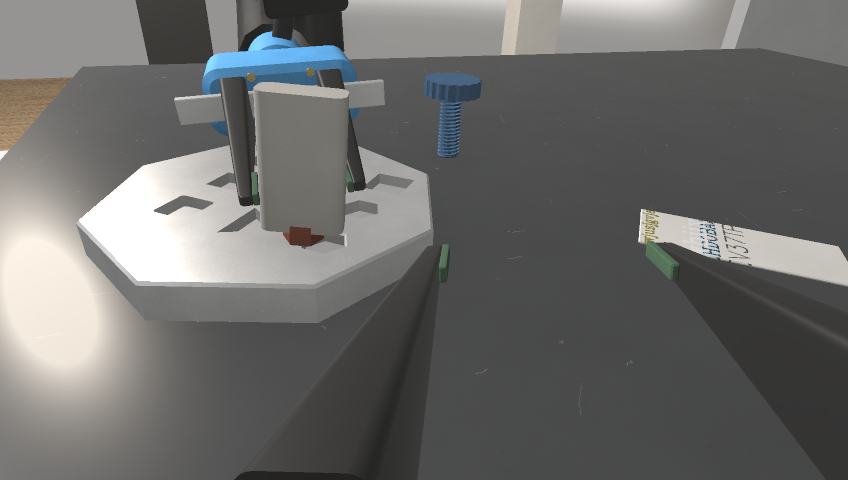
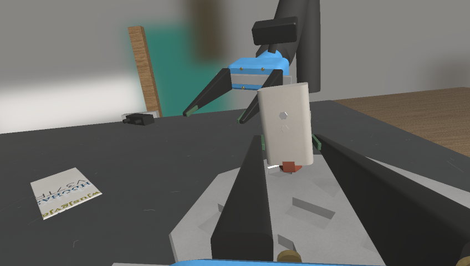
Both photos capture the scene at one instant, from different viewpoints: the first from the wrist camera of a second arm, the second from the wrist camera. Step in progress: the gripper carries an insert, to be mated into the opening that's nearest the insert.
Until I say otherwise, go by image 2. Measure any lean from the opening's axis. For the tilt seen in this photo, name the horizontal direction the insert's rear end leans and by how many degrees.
Left, 3.7°

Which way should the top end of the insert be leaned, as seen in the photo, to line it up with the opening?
Right

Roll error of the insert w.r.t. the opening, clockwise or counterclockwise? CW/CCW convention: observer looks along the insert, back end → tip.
counterclockwise

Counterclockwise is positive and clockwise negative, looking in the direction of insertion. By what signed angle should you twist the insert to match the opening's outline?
-22.6°
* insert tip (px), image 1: (303, 237)
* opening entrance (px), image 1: (324, 240)
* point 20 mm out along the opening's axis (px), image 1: (321, 199)
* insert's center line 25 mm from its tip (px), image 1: (303, 183)
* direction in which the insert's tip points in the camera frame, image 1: [-0.10, 0.87, 0.48]
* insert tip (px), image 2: (290, 167)
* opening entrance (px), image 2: (279, 170)
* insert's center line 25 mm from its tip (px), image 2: (287, 137)
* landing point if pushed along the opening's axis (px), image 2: (290, 170)
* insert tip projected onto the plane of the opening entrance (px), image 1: (303, 241)

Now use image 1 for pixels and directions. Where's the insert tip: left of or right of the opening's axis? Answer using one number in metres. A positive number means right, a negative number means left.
-0.009

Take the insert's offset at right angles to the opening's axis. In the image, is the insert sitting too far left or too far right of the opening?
Left
